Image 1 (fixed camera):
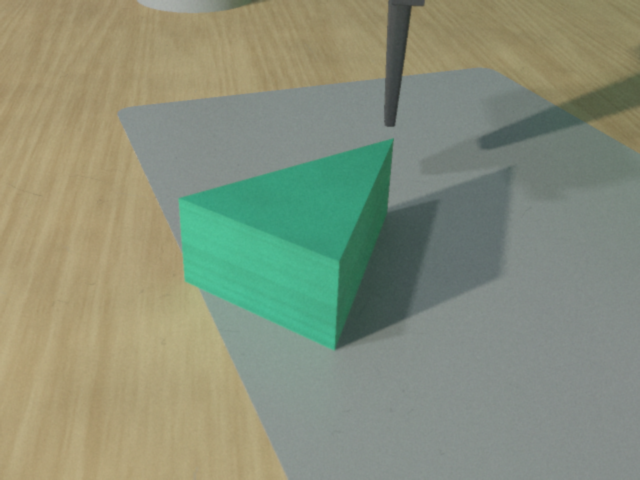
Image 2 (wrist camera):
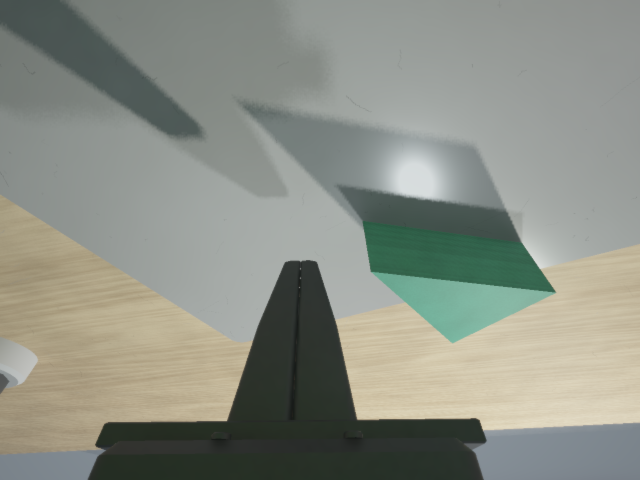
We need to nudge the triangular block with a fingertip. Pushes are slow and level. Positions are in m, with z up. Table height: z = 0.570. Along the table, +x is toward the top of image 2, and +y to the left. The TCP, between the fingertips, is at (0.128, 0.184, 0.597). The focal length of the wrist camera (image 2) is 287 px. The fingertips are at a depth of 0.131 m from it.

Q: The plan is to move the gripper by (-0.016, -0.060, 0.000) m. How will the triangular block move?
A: It slides, and turns clockwise by about 25° (seen from above).
